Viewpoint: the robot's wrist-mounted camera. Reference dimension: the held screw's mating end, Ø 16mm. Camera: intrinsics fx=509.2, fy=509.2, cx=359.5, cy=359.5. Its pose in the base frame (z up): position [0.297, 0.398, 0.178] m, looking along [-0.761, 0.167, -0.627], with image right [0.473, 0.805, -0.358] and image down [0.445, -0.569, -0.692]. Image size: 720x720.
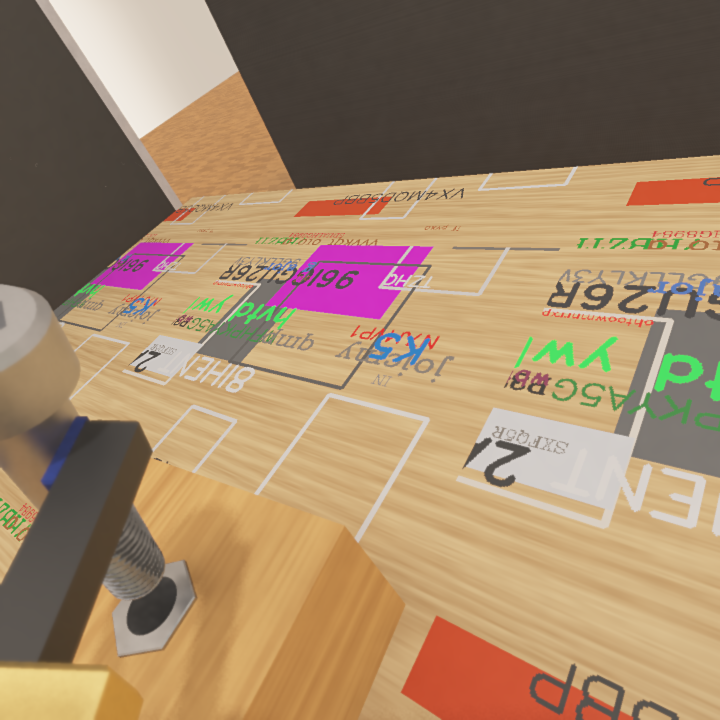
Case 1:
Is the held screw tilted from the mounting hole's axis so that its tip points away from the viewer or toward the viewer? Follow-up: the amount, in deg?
Away, 20°
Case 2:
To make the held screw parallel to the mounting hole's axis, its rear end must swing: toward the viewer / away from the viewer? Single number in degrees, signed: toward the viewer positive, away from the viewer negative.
-20
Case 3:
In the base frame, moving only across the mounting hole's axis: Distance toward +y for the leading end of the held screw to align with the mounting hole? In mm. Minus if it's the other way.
-4.1
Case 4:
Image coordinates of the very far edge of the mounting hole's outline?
x=136, y=594
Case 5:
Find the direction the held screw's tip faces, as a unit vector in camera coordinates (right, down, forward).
[-0.01, 0.71, 0.71]
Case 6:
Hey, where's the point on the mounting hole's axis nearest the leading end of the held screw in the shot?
x=125, y=588
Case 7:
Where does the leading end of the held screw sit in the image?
x=137, y=572
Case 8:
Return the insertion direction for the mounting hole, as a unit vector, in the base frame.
[0.00, 0.00, -1.00]
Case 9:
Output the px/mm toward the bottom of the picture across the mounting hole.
4.1
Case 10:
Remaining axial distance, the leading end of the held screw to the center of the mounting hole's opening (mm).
11.8 mm
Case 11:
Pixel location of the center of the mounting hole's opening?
x=151, y=604
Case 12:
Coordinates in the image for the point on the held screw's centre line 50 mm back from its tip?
x=65, y=473
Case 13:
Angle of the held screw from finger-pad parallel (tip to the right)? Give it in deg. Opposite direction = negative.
0
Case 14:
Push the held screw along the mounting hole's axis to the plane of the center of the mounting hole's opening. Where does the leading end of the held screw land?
x=162, y=589
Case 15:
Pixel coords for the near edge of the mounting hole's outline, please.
x=168, y=616
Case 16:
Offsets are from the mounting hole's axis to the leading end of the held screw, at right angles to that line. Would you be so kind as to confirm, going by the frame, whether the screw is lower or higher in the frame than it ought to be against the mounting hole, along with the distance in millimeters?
Higher, 4.6 mm
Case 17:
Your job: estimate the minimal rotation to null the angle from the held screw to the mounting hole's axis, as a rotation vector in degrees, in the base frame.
[17, -13, 0]
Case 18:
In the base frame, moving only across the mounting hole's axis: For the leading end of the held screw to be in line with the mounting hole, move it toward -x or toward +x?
+x
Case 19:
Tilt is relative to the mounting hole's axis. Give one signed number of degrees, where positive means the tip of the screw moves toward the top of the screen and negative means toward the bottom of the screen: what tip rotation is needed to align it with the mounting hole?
8
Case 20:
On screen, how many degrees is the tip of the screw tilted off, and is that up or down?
8°, down
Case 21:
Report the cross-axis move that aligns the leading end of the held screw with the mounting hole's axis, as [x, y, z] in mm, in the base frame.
[2.3, -4.1, 0.0]
